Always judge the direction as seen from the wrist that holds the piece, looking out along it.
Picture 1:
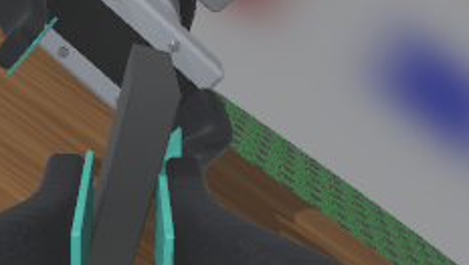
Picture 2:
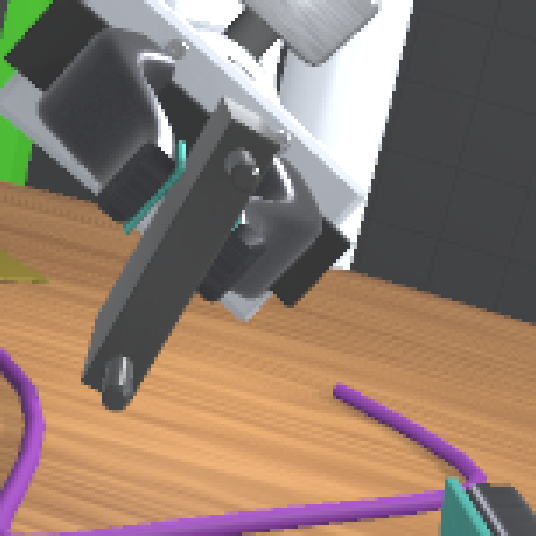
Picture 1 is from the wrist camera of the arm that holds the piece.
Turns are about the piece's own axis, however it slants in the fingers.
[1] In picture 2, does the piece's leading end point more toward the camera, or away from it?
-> toward

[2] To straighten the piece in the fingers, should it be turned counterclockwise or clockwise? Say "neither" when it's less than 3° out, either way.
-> counterclockwise

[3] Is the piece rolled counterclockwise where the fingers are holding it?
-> no
